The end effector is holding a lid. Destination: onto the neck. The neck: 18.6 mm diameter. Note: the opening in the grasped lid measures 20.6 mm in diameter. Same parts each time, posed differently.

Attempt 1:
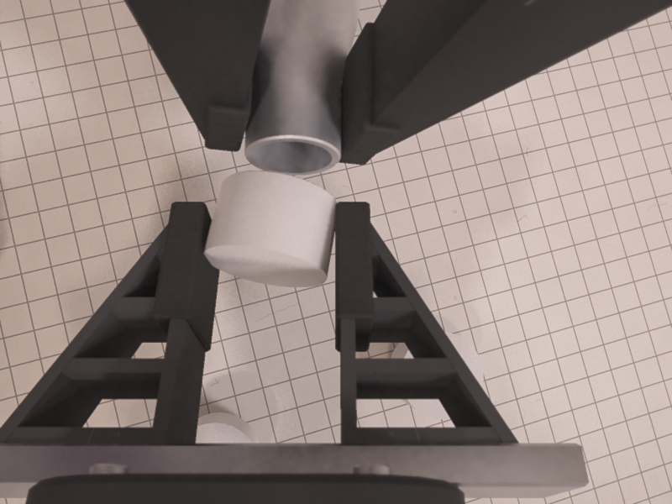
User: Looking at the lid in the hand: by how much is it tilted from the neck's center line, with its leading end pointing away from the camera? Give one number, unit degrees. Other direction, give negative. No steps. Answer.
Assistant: 5

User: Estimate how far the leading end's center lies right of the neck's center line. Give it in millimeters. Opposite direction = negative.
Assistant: -2.3

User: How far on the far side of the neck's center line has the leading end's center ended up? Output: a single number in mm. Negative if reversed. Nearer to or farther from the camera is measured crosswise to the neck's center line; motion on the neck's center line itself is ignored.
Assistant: 4.6

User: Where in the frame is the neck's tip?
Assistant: (292, 158)

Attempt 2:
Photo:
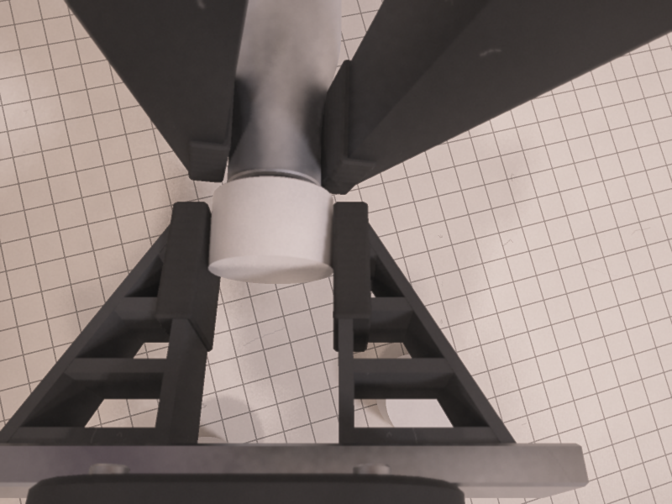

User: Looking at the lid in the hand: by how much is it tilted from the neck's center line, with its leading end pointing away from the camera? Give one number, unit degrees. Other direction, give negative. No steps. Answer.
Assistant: 0

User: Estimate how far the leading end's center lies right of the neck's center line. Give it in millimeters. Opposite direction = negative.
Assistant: 0.0

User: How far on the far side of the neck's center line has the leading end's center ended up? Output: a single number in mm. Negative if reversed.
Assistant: 0.0

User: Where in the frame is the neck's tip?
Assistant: (274, 189)

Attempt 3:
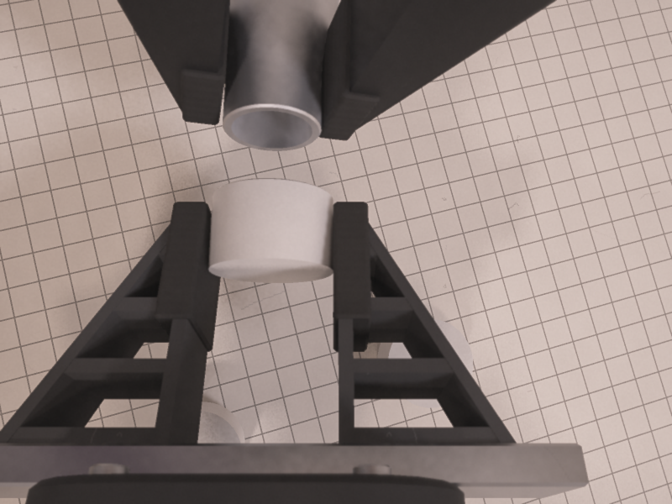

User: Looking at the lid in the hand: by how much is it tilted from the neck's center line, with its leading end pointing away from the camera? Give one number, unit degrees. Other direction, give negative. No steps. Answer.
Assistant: -1

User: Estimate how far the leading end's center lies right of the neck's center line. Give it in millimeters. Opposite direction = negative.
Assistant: 0.7

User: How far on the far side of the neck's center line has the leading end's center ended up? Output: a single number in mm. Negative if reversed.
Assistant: 7.5

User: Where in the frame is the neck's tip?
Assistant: (272, 130)

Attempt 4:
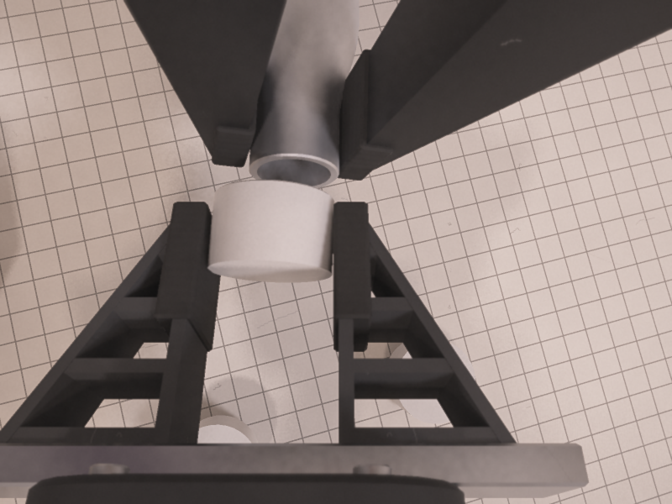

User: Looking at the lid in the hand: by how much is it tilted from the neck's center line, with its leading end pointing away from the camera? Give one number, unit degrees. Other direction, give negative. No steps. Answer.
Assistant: -2

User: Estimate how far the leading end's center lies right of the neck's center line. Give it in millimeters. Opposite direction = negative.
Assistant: -3.6

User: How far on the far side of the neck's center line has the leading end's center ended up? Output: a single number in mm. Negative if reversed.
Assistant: -3.2

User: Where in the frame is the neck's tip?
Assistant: (294, 174)

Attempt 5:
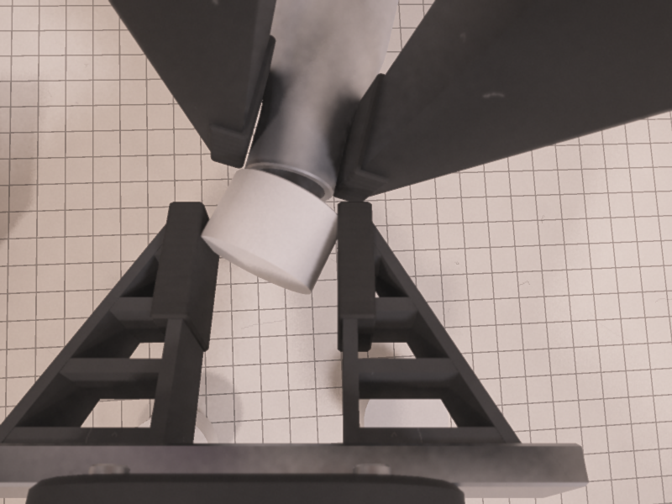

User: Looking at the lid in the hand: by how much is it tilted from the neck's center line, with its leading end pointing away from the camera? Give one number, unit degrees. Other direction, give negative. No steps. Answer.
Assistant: -2

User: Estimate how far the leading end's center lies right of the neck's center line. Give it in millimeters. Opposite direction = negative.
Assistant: 1.0

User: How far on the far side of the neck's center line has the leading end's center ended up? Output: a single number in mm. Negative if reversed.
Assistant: -1.8

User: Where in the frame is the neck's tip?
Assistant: (288, 185)
